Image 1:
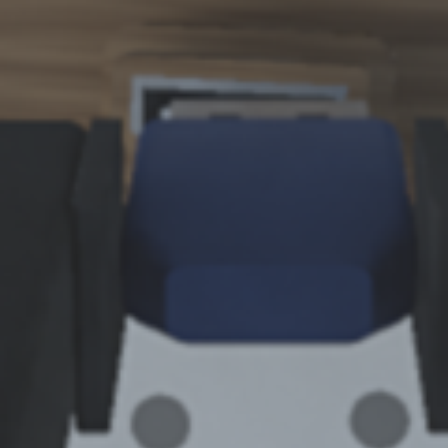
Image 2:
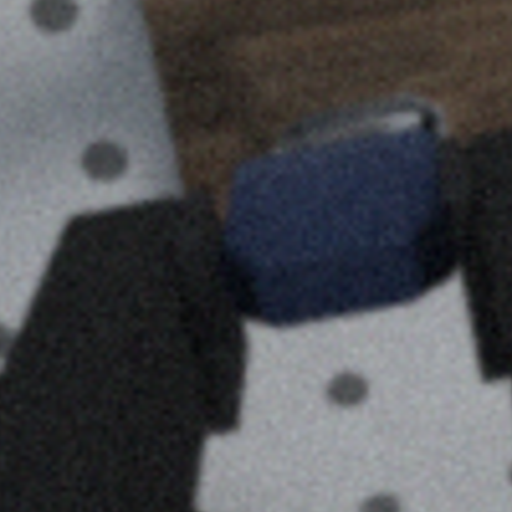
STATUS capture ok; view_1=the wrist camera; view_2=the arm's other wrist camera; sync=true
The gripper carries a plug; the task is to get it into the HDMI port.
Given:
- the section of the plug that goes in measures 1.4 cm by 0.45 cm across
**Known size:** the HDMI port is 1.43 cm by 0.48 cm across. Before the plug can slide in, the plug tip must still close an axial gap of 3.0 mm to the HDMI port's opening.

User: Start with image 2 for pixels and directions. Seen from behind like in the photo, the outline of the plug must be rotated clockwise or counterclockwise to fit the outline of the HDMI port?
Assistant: clockwise

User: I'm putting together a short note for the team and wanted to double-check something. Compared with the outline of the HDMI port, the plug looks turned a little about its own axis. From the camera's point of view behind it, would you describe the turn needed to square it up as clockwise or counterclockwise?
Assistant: Clockwise

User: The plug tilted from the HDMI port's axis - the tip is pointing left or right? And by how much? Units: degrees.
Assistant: 3 degrees right

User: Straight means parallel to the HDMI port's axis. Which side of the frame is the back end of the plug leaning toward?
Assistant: Left

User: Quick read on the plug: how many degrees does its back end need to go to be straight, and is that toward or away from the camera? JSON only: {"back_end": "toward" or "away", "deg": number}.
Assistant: {"back_end": "away", "deg": 13}

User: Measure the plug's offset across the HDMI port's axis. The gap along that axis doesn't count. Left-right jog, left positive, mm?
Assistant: -2 mm

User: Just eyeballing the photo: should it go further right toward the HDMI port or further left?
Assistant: It should go further right.
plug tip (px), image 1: [268, 129]
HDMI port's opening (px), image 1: [237, 123]
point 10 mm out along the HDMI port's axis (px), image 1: [227, 133]
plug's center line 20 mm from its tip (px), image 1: [268, 219]
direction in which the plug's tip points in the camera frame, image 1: [0.00, -0.26, 0.97]
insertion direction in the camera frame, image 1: [0.05, -0.03, 1.00]
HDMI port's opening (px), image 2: [362, 132]
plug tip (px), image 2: [339, 152]
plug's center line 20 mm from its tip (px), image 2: [338, 220]
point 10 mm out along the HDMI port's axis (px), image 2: [374, 185]
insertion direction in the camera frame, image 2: [-0.10, -0.46, 0.88]
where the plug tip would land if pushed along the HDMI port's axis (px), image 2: [335, 136]
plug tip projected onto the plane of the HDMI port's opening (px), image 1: [271, 126]

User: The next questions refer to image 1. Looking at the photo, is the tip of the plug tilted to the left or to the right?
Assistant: To the left.

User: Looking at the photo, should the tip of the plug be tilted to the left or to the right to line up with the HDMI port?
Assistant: To the right.
